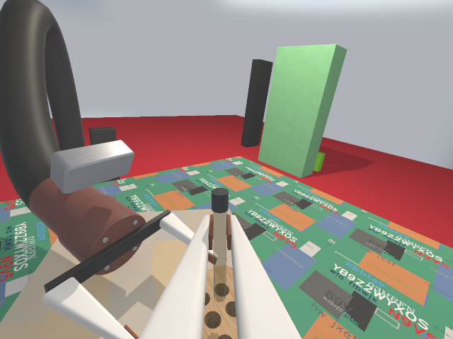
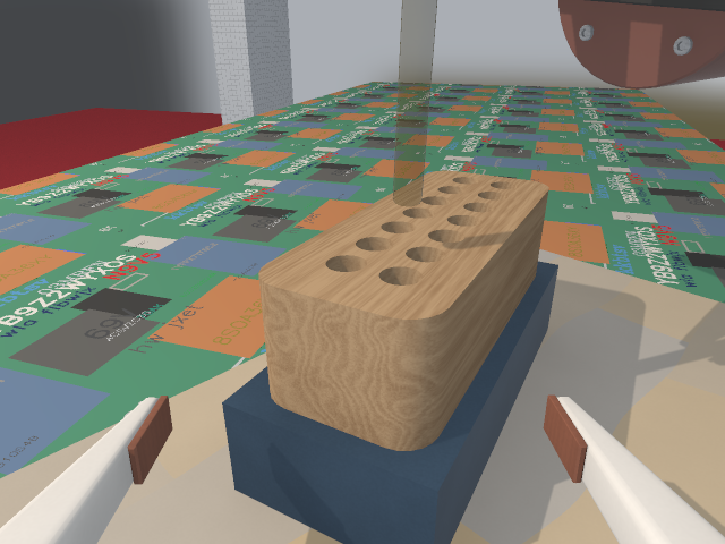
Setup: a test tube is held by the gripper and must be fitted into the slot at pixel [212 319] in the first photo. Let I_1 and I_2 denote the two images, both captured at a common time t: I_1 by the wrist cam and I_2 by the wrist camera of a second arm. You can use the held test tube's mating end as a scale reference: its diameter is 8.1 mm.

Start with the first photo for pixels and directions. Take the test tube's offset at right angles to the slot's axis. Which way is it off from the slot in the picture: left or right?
Right

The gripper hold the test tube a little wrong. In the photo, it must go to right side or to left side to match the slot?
Left side

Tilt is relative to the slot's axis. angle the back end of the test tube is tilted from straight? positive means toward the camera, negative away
-2°

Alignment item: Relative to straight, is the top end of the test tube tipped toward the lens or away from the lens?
The top end is tipped 2° away from the lens.

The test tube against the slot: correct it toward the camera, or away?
toward the camera

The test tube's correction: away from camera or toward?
Toward the camera.

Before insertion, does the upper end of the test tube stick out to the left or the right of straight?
left

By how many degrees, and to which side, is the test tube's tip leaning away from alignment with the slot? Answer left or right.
6 degrees, right

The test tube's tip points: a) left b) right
b
